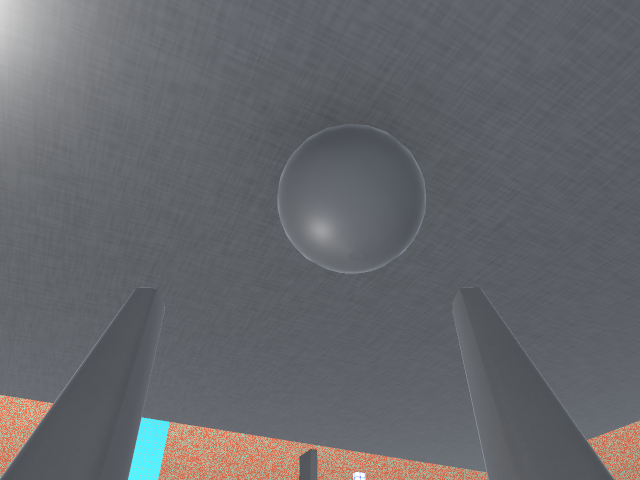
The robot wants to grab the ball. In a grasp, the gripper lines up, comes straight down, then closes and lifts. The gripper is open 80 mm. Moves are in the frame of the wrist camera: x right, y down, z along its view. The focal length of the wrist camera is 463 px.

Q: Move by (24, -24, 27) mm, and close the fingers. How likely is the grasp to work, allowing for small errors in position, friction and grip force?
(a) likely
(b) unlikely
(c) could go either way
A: a
